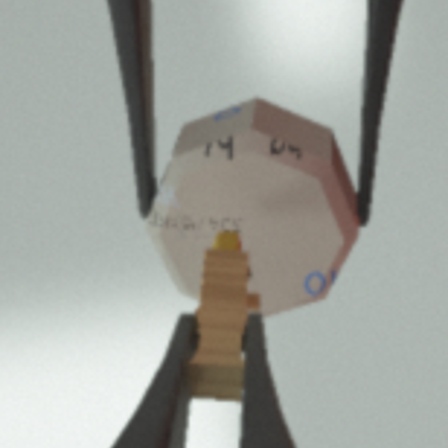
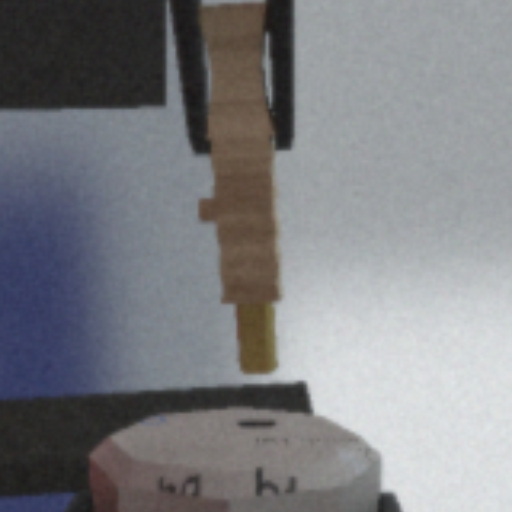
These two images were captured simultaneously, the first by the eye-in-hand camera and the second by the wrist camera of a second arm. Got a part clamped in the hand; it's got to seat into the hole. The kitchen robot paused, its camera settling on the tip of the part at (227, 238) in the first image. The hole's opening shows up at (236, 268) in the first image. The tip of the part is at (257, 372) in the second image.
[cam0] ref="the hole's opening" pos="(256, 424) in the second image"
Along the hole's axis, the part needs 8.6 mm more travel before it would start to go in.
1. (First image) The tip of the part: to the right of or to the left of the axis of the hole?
Left

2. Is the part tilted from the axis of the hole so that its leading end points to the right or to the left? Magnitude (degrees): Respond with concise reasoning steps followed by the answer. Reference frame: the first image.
Leading end at (227, 238)
30 mm back along its center line: (220, 347)
If it were straight, that would be at (207, 347)
The difference has a component of 12.8 px to the right
At about 7.65 px/mm, that's 12.8 / 7.65 = 1.7 mm
Its rear end leans asin(1.7 / 30) = 3° that way, so its leading end points to the left
So: 3° left

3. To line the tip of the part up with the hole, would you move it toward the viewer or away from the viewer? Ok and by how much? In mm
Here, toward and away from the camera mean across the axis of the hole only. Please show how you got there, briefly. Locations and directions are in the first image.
The first image: leading end at (227, 238), hole at (236, 268)
The second image: leading end at (257, 372), hole at (256, 424)
Let g be the gap along the axis, d the offset away from the first image's camera, and s the offset to the right in the first image
s ≈ -2.2 mm
In the first image it looks -4.3 mm out along the axis: 0.5 g + 0.87 d + 0.01 s = -4.3
In the second image it looks 5.9 mm out along the axis: 0.97 g + 0.24 d + 0.05 s = 5.9
Solving: g = 8.6 mm, d = -9.9 mm
So: 9.9 mm away
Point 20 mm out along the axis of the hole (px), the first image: (225, 334)
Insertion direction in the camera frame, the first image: [0.05, -0.58, 0.81]
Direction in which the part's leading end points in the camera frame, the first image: [-0.01, -0.58, 0.81]
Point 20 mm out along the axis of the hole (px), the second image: (255, 260)
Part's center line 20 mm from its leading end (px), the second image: (245, 189)
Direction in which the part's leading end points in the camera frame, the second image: [0.06, 0.94, 0.34]
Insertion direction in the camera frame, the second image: [0.00, 0.94, 0.34]
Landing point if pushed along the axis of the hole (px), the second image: (258, 445)
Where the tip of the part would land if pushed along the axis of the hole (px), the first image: (232, 213)

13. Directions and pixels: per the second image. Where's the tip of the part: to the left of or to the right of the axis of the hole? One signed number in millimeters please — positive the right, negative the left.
0.2

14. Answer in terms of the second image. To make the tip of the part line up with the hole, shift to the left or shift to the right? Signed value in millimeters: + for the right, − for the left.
-0.2
